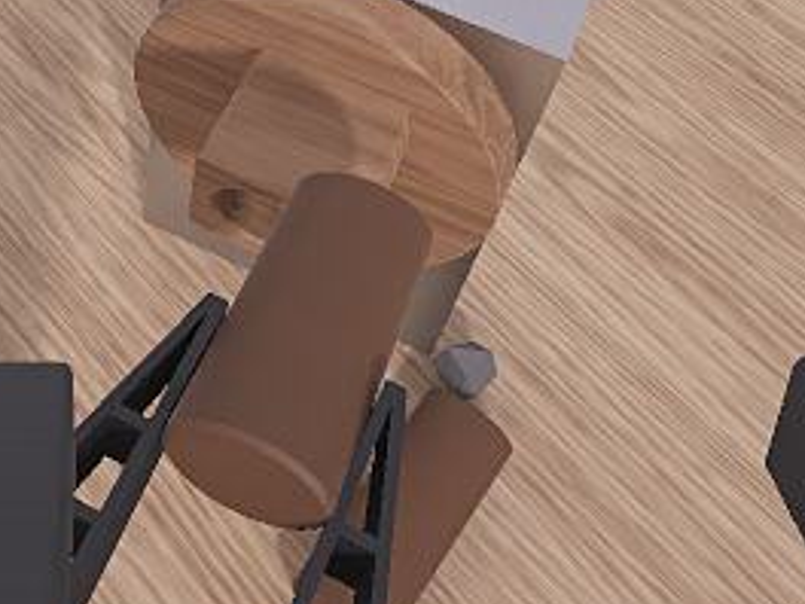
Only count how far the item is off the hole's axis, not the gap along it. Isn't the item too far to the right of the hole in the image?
Yes
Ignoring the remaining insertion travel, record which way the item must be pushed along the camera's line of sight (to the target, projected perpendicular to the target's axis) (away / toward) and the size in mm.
Away, 39.8 mm
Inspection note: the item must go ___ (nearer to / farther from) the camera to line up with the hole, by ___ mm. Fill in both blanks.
Farther from, 39.8 mm
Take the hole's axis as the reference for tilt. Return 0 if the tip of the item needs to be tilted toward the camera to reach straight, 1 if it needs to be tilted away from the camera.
0
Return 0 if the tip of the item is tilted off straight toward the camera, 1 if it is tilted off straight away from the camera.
1
